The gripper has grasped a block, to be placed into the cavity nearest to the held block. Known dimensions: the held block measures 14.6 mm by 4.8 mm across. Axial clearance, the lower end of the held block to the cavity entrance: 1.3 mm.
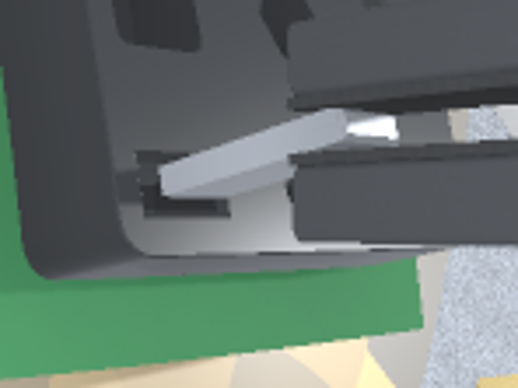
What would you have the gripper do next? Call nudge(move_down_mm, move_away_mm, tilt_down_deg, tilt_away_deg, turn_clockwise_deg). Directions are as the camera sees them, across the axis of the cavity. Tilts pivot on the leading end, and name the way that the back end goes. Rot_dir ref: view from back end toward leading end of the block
nudge(0.1, 0.4, 0, 0, 0)
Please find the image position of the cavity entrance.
(184, 185)
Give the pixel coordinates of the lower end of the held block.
(188, 183)
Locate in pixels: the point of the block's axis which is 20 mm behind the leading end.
(277, 155)
